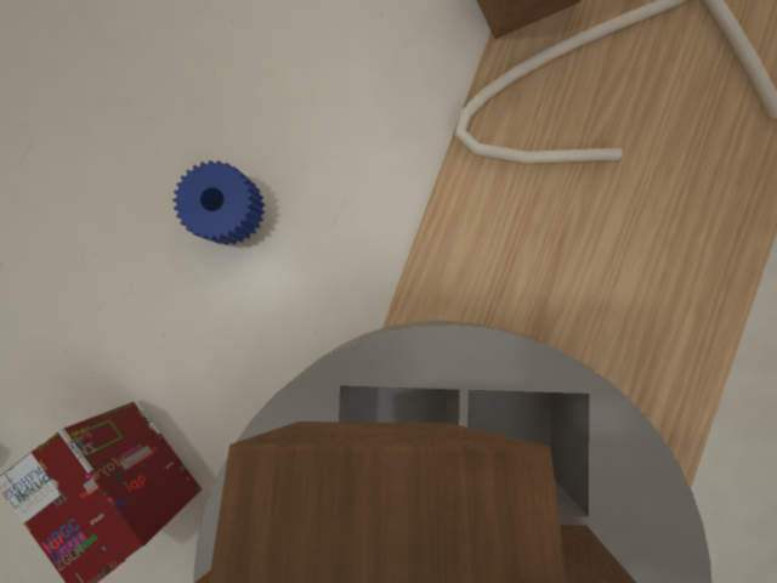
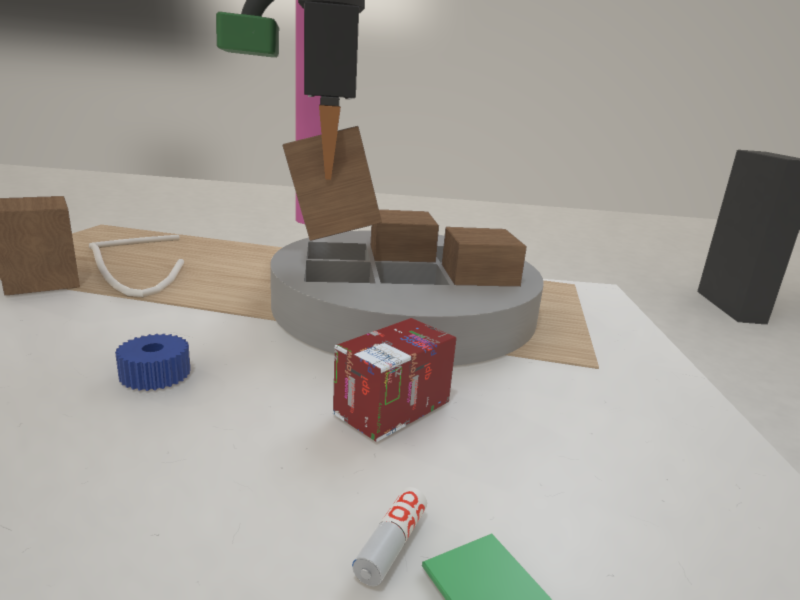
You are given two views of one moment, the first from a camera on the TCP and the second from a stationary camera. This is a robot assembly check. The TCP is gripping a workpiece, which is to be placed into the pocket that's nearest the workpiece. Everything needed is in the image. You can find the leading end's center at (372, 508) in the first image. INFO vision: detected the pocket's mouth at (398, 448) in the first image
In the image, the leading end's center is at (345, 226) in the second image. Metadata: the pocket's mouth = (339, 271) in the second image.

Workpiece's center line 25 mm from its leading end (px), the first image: (376, 534)
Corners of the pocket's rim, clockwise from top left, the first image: (339, 385), (459, 389), (457, 512), (335, 507)
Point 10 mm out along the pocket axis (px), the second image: (339, 260)
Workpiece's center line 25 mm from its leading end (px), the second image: (337, 197)
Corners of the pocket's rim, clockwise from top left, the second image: (306, 260), (370, 261), (375, 283), (303, 281)
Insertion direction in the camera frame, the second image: [-0.07, 0.93, 0.36]
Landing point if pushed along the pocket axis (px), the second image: (343, 274)
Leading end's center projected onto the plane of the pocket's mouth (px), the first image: (377, 455)

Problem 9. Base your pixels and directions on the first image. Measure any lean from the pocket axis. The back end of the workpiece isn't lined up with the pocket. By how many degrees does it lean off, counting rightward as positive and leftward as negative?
+6°

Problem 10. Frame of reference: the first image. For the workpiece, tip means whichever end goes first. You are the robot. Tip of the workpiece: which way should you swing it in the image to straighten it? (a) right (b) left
a

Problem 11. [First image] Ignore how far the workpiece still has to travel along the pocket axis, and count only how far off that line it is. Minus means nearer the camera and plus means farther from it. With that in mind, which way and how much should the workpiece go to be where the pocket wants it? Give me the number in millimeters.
-3.7 mm

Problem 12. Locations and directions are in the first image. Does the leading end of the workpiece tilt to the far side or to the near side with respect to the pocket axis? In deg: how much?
17° to the far side

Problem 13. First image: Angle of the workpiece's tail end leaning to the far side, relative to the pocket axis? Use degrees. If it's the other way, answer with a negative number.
-17

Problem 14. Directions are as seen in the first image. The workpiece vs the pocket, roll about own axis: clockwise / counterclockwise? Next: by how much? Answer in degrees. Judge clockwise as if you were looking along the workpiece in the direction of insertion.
0°

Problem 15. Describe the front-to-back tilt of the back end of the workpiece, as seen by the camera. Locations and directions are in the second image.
Leaning away from the camera

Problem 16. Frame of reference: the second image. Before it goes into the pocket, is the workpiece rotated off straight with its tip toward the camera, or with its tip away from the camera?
It's rotated with its tip toward the camera.

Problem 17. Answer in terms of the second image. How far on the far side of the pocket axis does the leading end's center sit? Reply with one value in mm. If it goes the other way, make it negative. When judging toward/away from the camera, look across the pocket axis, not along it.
-9.9

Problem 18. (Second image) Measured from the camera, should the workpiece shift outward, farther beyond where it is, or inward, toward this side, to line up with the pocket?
Outward
